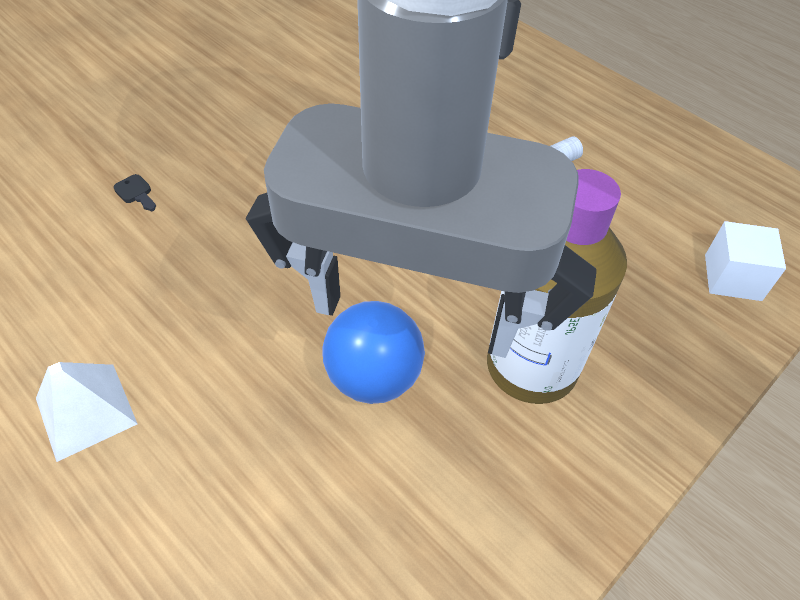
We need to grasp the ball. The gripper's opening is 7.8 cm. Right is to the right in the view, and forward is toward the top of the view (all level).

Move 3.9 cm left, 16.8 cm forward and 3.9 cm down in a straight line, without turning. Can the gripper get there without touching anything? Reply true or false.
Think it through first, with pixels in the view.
Path of the gripper's tip: (412, 324) to (350, 151)
Height above the table: 10.3 cm to 6.4 cm
Nothing is in the way.
Answer: true
